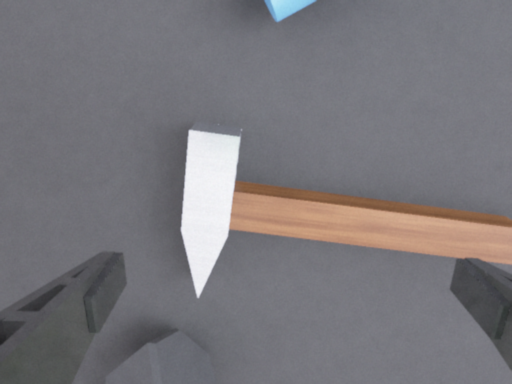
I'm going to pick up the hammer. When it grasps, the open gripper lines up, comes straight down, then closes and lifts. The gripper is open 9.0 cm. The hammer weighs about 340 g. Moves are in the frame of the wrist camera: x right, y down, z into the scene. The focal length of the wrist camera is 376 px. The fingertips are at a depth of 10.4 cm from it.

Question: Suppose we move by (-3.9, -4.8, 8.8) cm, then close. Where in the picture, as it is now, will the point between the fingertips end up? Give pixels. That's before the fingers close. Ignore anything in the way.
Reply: (197, 141)

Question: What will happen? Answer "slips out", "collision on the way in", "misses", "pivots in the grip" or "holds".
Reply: holds
